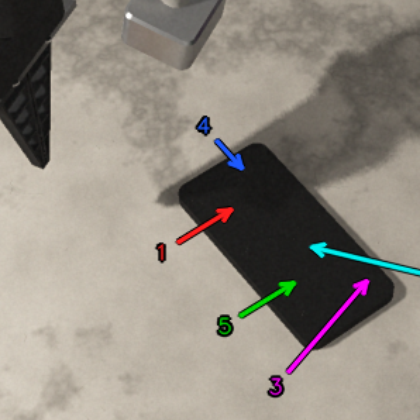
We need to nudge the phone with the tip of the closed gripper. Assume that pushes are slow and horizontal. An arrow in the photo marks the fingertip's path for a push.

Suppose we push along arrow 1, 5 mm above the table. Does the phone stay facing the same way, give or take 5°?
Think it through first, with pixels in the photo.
The push goes from (178, 241) to (230, 209).
In the photo, it goes mostly right.
The center of mass is at (284, 242).
The push's line passes above the center of mass.
Pushing right, above the center of mass, turns it clockwise.
Answer: No.
